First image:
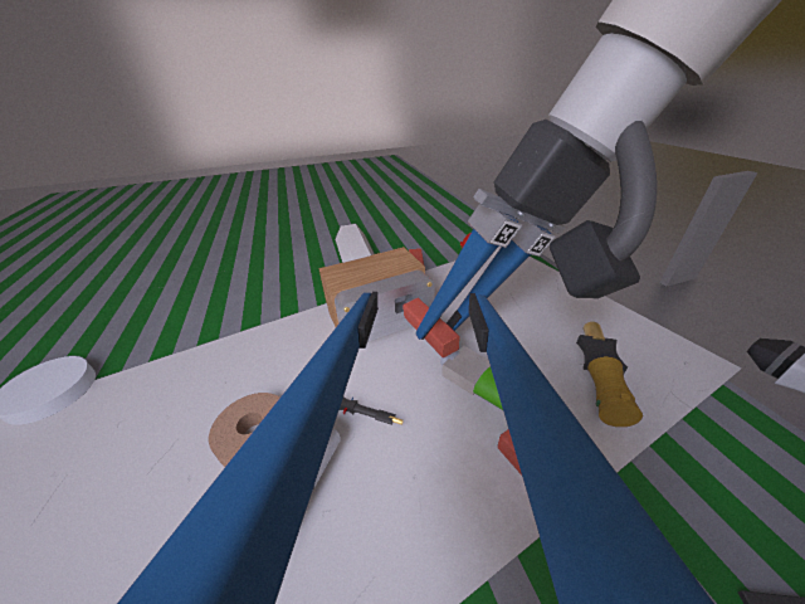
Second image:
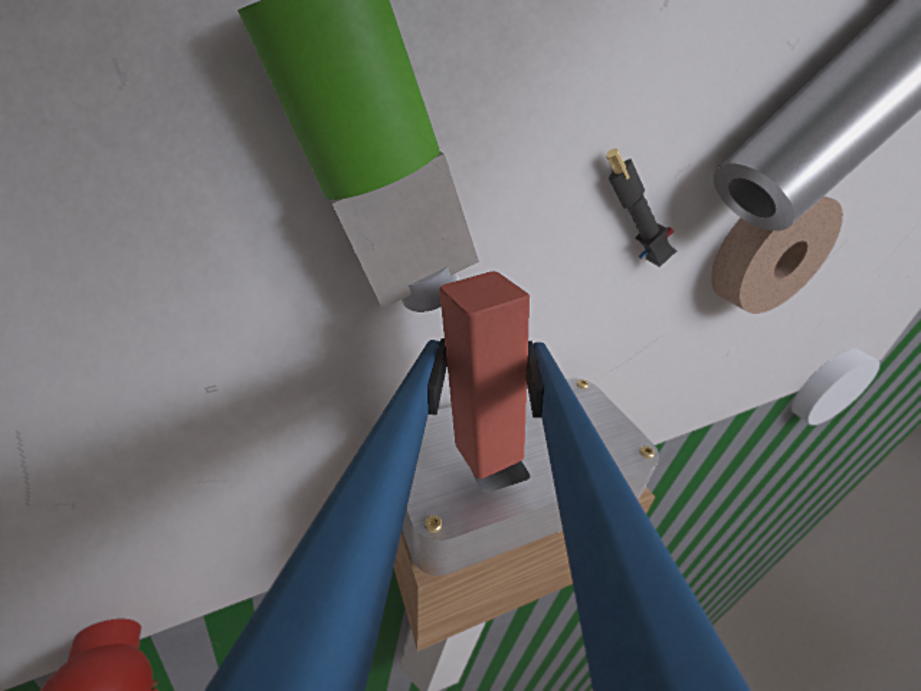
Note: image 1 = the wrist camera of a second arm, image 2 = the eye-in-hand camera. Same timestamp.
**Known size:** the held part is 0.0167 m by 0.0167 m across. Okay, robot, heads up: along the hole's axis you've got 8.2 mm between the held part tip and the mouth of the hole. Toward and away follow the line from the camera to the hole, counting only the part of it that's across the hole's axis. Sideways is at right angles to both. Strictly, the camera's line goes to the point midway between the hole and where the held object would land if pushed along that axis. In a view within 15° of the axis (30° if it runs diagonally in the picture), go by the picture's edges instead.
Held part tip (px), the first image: (411, 307)
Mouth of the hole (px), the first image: (403, 303)
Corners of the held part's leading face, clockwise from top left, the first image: (403, 304), (418, 297), (419, 310), (404, 317)
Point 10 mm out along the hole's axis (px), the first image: (408, 310)
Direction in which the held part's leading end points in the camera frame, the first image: [-0.53, -0.52, 0.67]
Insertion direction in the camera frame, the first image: [-0.43, -0.52, 0.74]
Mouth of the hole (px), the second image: (496, 464)
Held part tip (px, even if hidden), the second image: (489, 451)
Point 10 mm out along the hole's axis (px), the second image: (500, 443)
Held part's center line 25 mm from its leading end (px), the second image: (486, 389)
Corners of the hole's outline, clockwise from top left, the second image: (461, 452), (507, 439), (532, 478), (483, 494)
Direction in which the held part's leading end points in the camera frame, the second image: [0.06, 0.82, 0.57]
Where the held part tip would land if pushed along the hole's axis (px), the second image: (486, 468)
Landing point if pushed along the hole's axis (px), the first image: (407, 302)
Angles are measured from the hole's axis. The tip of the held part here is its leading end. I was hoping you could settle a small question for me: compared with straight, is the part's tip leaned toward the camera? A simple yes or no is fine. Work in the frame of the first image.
Yes
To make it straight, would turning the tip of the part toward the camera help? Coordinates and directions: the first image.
No
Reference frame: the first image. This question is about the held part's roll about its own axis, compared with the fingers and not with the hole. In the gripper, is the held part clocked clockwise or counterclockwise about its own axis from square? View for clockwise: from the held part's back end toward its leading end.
Counterclockwise
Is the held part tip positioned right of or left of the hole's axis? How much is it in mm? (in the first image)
3.2 mm right
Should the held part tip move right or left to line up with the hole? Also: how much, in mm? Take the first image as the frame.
3.2 mm left
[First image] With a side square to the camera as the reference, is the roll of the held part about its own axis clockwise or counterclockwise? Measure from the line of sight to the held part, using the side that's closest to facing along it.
Clockwise
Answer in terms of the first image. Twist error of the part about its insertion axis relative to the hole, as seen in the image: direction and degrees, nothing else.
counterclockwise 4°
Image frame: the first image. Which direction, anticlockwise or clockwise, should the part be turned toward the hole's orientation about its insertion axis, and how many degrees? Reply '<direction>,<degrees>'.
clockwise,4
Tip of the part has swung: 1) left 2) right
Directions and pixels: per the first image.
1
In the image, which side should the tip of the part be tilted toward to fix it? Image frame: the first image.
Right
